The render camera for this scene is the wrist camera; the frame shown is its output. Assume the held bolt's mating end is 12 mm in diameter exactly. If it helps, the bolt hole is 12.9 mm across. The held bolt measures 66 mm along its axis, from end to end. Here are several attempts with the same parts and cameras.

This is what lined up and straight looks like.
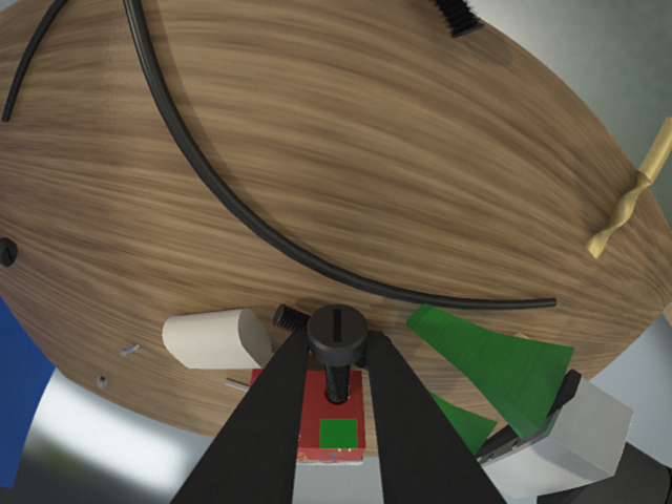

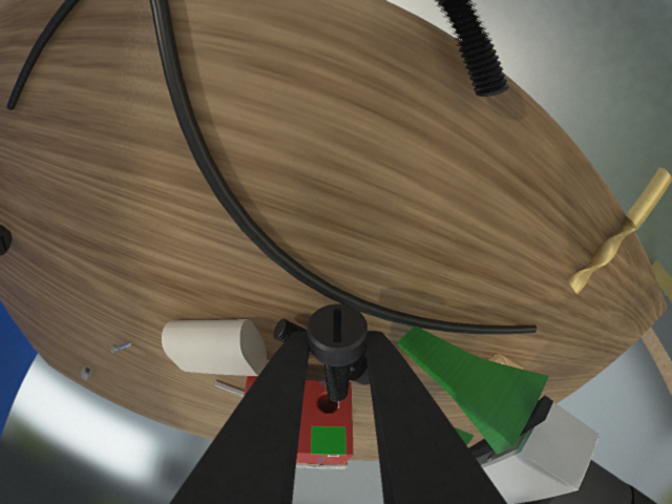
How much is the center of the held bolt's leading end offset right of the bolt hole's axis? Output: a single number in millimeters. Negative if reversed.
4.0
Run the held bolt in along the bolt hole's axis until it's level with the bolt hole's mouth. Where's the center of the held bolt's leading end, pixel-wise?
(335, 401)
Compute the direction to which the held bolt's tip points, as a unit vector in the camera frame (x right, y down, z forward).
[0.01, 0.79, 0.61]

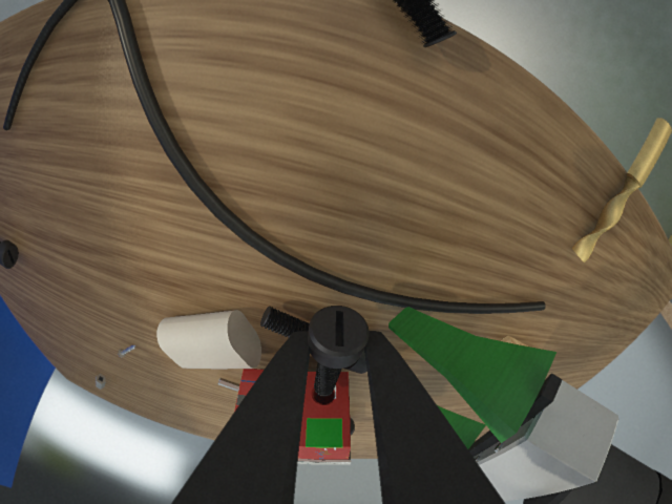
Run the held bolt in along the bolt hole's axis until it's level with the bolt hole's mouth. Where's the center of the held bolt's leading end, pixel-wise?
(324, 390)
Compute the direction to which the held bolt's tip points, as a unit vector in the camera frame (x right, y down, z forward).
[-0.12, 0.74, 0.66]

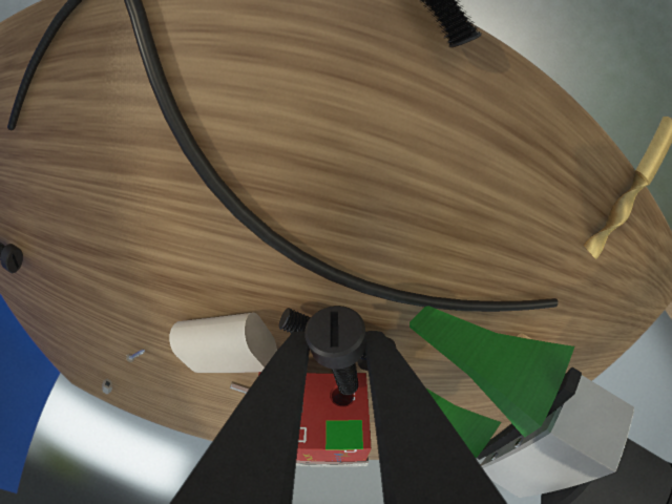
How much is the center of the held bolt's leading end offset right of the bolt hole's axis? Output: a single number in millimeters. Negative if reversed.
3.0
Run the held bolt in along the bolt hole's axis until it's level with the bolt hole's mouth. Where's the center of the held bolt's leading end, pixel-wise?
(348, 388)
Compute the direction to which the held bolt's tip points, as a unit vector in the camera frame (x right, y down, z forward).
[0.12, 0.73, 0.67]

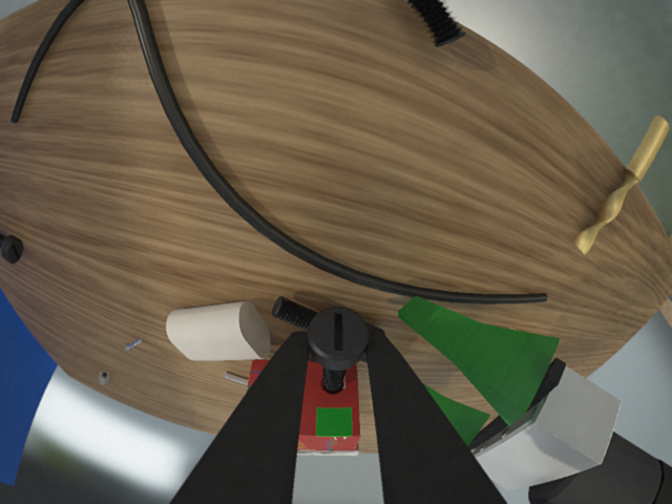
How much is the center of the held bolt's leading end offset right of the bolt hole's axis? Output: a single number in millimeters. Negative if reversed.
-0.2
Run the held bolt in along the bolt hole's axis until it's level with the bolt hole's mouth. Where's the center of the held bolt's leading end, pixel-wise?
(333, 383)
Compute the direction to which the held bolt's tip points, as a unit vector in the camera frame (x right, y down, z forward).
[-0.04, 0.69, 0.73]

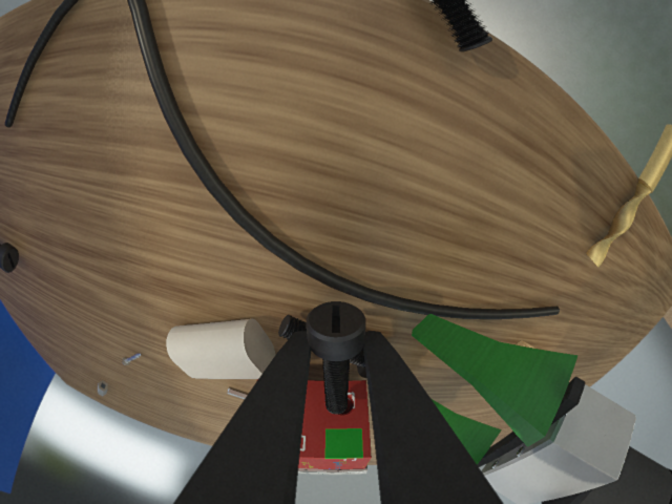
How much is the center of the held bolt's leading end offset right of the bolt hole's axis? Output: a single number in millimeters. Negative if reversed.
-3.4
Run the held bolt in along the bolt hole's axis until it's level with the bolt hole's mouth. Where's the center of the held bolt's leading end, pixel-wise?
(336, 408)
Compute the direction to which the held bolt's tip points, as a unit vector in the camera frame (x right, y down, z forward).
[0.00, 0.88, 0.47]

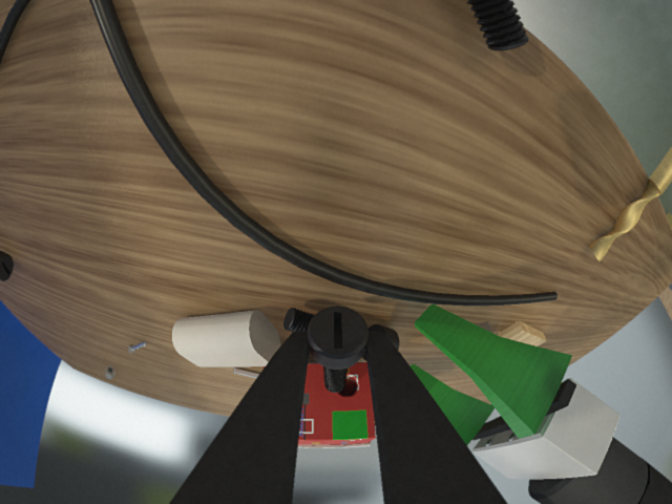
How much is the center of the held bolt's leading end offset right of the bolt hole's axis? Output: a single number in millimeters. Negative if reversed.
-7.3
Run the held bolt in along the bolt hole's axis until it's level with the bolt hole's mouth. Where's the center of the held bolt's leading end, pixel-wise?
(334, 386)
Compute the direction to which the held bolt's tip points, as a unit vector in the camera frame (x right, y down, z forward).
[-0.02, 0.71, 0.70]
